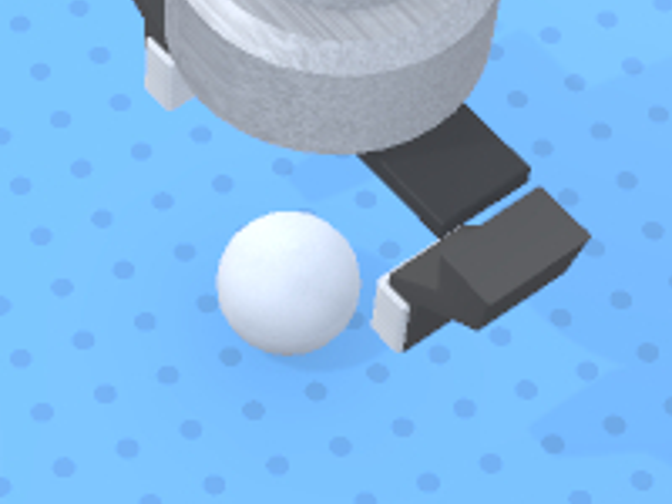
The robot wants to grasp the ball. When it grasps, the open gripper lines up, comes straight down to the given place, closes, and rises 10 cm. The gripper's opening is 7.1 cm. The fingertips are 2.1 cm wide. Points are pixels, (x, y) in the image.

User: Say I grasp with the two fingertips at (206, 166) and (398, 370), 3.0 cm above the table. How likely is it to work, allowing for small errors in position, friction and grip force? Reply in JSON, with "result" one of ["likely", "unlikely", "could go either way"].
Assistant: {"result": "unlikely"}
